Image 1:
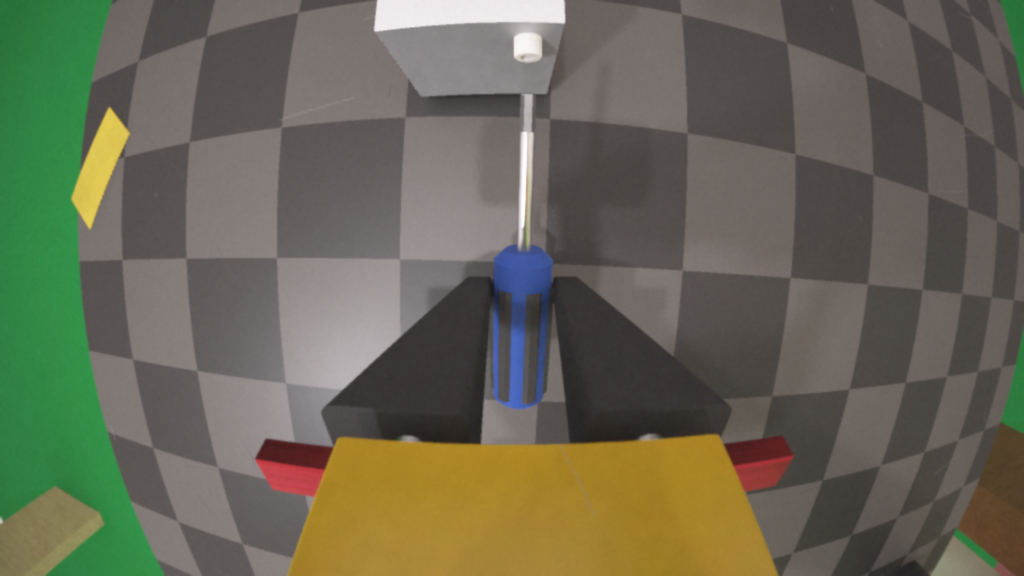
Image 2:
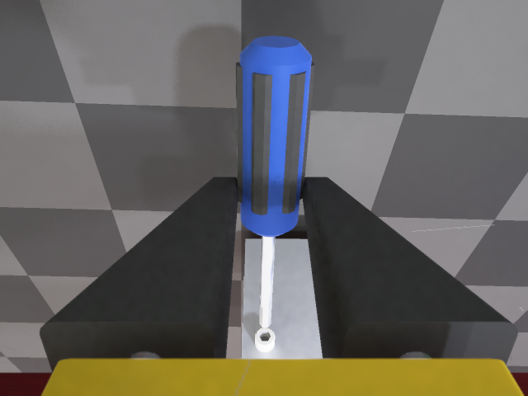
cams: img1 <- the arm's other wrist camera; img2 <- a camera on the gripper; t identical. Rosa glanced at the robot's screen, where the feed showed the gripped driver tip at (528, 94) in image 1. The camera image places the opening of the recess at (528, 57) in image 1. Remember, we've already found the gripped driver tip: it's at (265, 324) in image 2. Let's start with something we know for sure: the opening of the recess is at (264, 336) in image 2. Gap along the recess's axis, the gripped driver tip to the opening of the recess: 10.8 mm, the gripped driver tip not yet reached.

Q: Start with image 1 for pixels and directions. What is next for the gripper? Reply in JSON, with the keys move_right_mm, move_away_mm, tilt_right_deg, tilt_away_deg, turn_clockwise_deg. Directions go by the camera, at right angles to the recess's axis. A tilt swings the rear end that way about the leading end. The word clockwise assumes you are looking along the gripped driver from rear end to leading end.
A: {"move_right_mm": 0.0, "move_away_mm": 0.5, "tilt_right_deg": 2, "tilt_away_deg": -15, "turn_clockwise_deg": 0}
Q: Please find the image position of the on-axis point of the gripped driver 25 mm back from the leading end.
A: (525, 188)
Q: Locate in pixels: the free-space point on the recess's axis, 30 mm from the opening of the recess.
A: (528, 166)
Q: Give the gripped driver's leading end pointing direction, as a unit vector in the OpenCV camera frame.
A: [0.02, -0.91, -0.42]
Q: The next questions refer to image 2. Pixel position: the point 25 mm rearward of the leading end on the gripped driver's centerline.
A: (267, 270)
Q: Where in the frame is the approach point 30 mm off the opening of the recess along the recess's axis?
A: (265, 295)
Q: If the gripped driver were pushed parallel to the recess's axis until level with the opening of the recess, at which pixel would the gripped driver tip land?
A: (264, 337)
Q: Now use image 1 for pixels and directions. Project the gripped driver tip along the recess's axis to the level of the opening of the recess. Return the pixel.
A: (528, 57)
